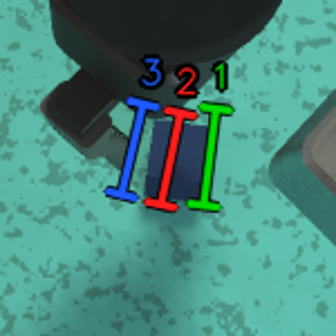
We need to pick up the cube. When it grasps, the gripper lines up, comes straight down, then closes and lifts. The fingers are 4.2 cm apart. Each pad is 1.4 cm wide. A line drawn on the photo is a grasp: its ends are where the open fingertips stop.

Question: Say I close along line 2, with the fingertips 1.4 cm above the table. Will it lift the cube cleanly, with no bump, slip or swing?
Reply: Yes.
